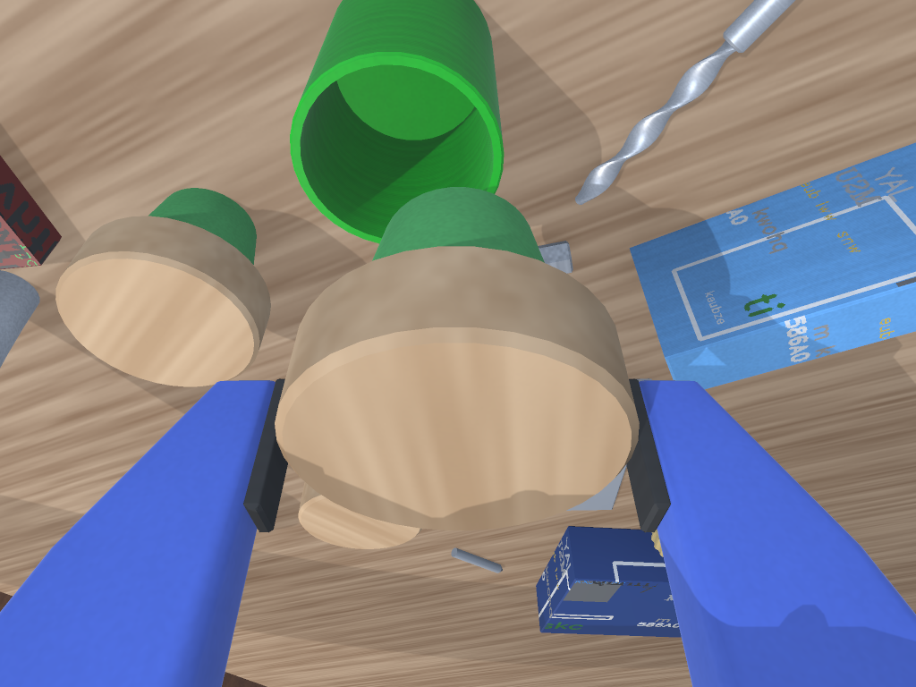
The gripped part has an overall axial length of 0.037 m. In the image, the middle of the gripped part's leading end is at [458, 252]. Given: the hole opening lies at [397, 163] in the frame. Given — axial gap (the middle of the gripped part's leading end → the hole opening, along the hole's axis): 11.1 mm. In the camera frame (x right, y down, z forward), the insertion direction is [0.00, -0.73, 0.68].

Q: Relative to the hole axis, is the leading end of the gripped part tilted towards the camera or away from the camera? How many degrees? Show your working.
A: Leading end at [458, 252]
30 mm back along its center line: [457, 407]
If it were straight, that would be at [458, 405]
The difference has a component of 2.3 px away from the camera
At about 4.91 px/mm, that's 2.3 / 4.91 = 0.5 mm
Its back end leans asin(0.5 / 30) = 1° that way, so its leading end points towards the camera
Answer: towards, 1°

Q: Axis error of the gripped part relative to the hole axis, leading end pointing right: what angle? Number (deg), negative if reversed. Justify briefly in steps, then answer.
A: Leading end at [458, 252]
30 mm back along its center line: [457, 407]
If it were straight, that would be at [458, 405]
The difference has a component of 1.4 px left
At about 8.11 px/mm, that's 1.4 / 8.11 = 0.2 mm
Its back end leans asin(0.2 / 30) = 0° that way
Answer: 0

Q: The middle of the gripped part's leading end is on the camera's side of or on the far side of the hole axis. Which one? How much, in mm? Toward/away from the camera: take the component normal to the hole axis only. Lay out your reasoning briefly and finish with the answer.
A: Leading end at [458, 252], hole at [397, 163]
Gap along the axis ≈ 11.1 mm
Pushed straight in, it lands at [458, 211]
Its miss has a component of 43.5 px away from the camera
Scale that way ≈ 5.28 px/mm
Offset = 43.5 / 5.28 = 8.2 mm
Answer: far side, 8.2 mm
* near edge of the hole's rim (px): [399, 65]
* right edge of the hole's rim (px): [492, 170]
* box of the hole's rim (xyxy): [300, 65, 493, 240]
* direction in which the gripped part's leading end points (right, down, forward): [0.01, -0.74, 0.67]
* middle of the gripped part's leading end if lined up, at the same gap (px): [392, 202]
